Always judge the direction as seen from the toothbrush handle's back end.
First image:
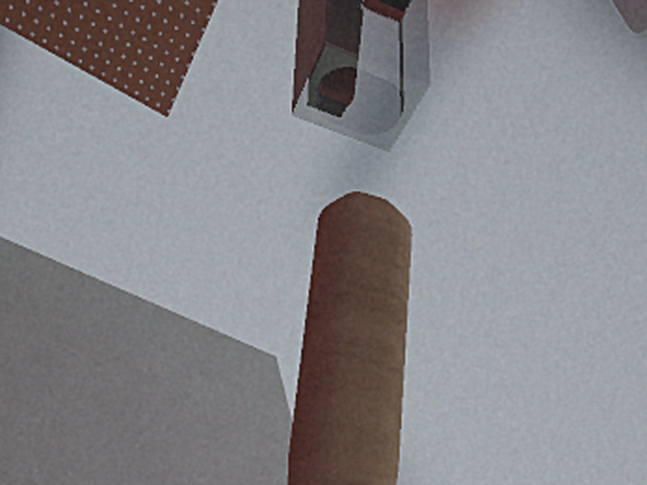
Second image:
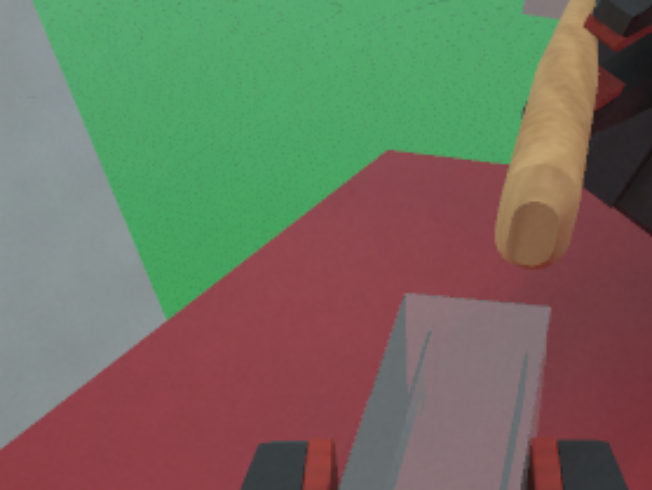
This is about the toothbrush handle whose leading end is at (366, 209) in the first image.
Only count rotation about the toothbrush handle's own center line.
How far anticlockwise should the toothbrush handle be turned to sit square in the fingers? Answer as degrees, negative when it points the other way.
17
